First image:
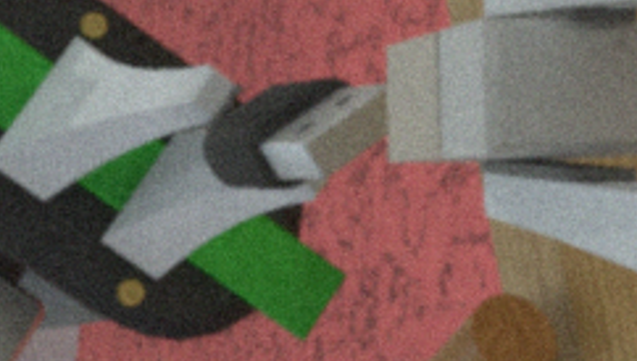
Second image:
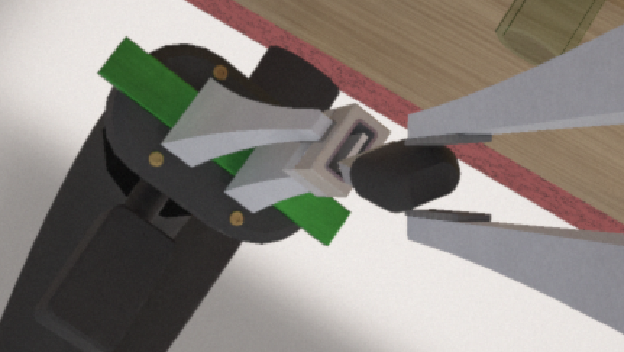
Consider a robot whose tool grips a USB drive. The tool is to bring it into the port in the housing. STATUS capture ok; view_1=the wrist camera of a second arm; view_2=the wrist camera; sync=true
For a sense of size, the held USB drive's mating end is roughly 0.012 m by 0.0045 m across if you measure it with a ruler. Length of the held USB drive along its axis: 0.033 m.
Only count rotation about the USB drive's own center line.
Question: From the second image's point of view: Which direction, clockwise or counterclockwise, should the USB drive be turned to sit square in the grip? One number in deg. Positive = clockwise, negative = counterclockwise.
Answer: 21
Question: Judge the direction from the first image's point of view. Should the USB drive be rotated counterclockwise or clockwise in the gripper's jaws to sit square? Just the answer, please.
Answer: Counterclockwise
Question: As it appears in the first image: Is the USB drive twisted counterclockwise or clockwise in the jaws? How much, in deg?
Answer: Clockwise, 21 degrees
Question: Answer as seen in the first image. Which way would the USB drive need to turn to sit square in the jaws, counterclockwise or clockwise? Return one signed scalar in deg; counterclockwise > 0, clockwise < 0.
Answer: 21
